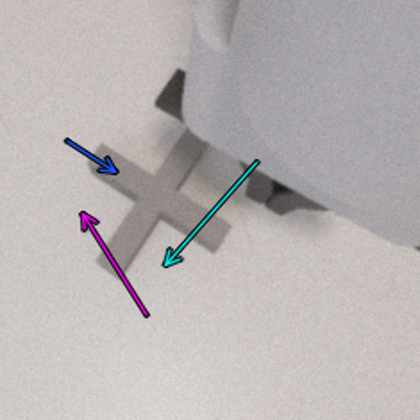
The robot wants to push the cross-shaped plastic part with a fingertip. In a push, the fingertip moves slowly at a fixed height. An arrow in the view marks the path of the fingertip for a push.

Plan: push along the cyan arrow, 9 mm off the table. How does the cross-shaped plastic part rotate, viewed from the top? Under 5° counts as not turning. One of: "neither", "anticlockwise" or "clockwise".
clockwise
